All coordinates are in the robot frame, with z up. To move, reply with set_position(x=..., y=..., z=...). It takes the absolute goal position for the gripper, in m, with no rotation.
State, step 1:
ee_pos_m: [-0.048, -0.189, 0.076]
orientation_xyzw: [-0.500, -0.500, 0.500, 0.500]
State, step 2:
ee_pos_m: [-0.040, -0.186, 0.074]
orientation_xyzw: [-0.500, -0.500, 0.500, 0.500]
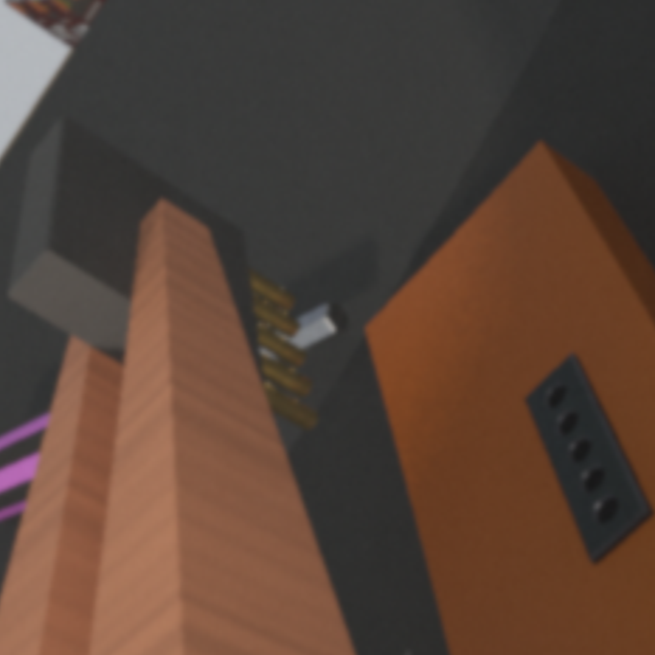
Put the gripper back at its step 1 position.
set_position(x=-0.048, y=-0.189, z=0.076)
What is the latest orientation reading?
[-0.500, -0.500, 0.500, 0.500]
